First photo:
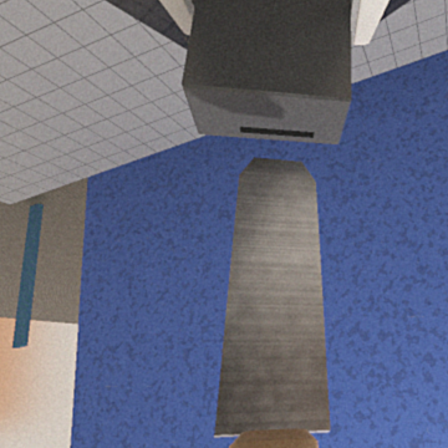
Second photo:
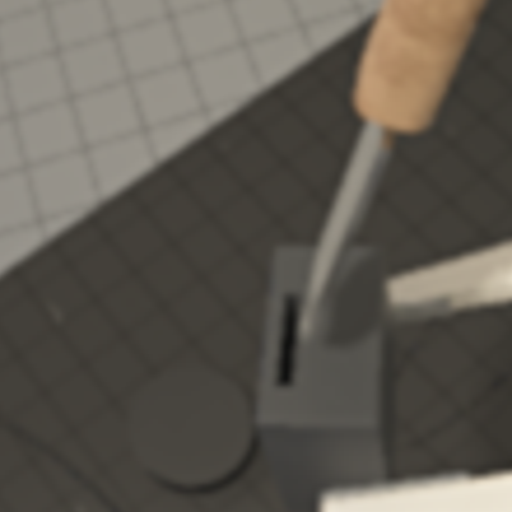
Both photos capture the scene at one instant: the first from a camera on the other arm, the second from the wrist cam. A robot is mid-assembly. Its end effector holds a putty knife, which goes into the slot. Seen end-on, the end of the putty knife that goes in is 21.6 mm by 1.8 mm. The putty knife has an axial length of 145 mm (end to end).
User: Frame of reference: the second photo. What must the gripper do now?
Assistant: Tilt the putty knife's rear end 16° to the left and 7° away from the viewer, pivoting on its leading end. Twist it 5° anticlockwise, as seen from its rear end. Shift the putty knife 5.1 mm to the left and 2.5 mm away from the viewer. Then slide it straight in.
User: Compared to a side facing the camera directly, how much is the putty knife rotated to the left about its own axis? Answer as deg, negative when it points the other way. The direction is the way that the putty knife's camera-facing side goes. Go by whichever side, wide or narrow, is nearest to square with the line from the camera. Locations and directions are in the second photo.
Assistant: -9
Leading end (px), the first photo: (278, 160)
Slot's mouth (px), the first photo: (277, 132)
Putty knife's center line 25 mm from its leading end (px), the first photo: (277, 229)
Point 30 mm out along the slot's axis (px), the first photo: (271, 221)
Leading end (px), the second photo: (307, 311)
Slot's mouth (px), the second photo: (288, 339)
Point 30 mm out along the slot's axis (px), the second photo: (269, 260)
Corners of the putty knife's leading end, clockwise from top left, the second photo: (310, 283), (314, 284), (303, 341), (299, 340)
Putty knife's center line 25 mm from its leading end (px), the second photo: (332, 249)
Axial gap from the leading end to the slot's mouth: 12.8 mm
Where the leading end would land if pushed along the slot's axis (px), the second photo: (314, 343)
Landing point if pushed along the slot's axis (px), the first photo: (280, 123)
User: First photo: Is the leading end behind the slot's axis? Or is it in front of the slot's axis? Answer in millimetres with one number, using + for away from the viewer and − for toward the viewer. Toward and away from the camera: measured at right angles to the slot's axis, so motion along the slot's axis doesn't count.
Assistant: -5.6
